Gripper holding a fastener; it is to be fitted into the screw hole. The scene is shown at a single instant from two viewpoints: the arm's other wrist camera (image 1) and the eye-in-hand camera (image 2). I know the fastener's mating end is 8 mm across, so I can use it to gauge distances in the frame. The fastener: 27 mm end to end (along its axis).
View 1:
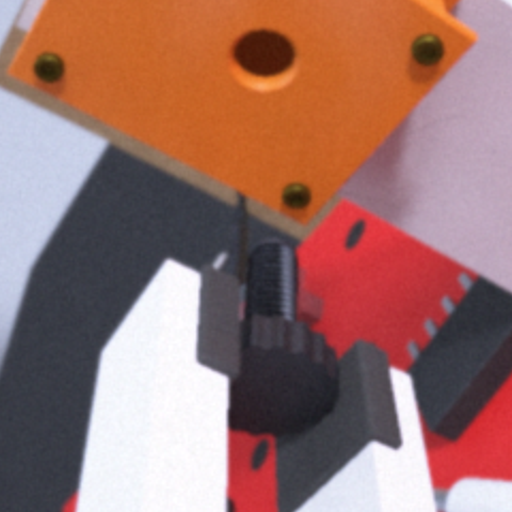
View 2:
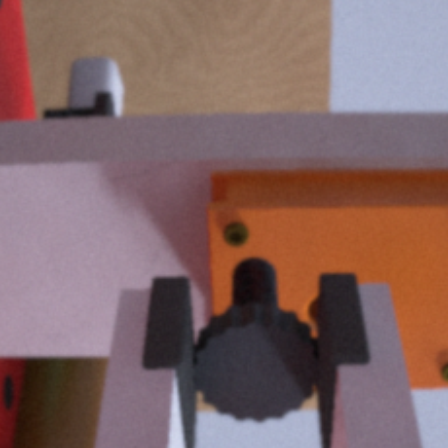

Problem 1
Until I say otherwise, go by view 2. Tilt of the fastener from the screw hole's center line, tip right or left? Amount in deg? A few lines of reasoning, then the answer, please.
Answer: Tip at (254, 274)
20 mm back along its center line: (255, 345)
If it were straight, that would be at (253, 341)
The difference has a component of 1.4 px right
At about 6.47 px/mm, that's 1.4 / 6.47 = 0.2 mm
Its tail end leans asin(0.2 / 20) = 1° that way, so its tip points left
Answer: Left, 1°
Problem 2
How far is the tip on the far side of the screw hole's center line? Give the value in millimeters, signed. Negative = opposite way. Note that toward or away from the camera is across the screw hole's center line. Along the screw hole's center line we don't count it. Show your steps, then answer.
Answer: View 2: tip at (254, 274), screw hole at (330, 313)
View 1: tip at (273, 256), screw hole at (263, 59)
Let g be the gap along the axis, d the offset away from view 2's camera, and s the offset to the right in view 2
s ≈ -13.8 mm
In view 2 it looks -8.4 mm out along the axis: 0.56 g + 0.83 d + 0.06 s = -8.4
In view 1 it looks 29.8 mm out along the axis: 0.52 g - 0.78 d - 0.35 s = 29.8
Solving: g = 17.1 mm, d = -20.6 mm
Answer: -20.6
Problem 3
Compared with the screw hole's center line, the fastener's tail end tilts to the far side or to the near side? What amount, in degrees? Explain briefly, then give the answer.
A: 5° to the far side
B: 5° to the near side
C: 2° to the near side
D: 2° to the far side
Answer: Tip at (254, 274)
20 mm back along its center line: (255, 345)
If it were straight, that would be at (253, 341)
The difference has a component of 3.6 px to the far side
At about 5.25 px/mm, that's 3.6 / 5.25 = 0.7 mm
Its tail end leans asin(0.7 / 20) = 2° that way, so its tip points to the near side
Answer: D
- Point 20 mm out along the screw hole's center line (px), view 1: (257, 137)
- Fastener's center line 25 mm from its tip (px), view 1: (267, 381)
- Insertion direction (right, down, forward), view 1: [0.05, -0.71, 0.70]
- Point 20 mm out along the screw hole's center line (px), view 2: (338, 373)
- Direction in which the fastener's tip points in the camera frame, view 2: [-0.01, -0.53, 0.85]
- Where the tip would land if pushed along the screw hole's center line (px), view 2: (254, 229)
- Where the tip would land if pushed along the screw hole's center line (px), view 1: (277, 187)
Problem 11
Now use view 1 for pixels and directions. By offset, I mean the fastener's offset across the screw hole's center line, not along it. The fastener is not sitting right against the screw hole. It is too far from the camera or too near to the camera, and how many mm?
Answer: Too far from the camera, by 24.6 mm.
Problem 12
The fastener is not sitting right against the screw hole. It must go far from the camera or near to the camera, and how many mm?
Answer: Near to the camera, by 24.6 mm.
